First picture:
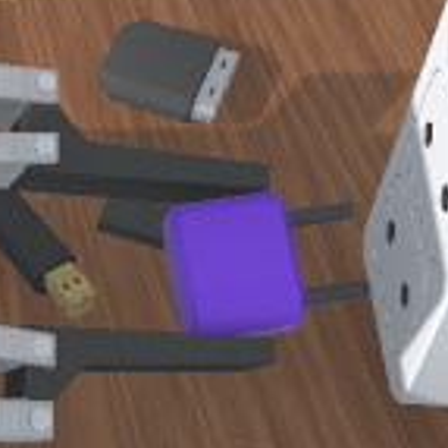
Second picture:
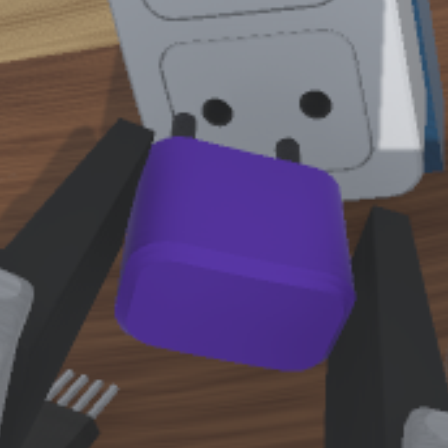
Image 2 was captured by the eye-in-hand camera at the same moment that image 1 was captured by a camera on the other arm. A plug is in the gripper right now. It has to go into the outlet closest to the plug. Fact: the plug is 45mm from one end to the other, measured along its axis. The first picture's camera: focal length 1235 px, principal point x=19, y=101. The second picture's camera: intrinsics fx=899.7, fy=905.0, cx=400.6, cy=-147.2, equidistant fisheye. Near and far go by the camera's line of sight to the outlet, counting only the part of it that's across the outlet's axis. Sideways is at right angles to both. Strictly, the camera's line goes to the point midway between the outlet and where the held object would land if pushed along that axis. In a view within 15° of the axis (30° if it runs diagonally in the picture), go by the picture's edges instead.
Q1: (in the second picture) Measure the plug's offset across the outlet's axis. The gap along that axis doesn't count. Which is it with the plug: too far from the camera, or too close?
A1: Too far from the camera, 2.0 mm.
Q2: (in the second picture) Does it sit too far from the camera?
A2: Yes.
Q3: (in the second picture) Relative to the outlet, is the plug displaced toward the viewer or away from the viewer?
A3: Away from the viewer
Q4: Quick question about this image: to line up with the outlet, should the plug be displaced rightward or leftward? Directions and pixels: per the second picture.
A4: It should be displaced rightward.
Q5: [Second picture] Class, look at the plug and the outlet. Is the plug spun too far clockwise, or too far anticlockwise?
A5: clockwise
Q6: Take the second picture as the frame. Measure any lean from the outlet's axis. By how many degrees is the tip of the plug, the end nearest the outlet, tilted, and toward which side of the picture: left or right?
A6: 12° to the left
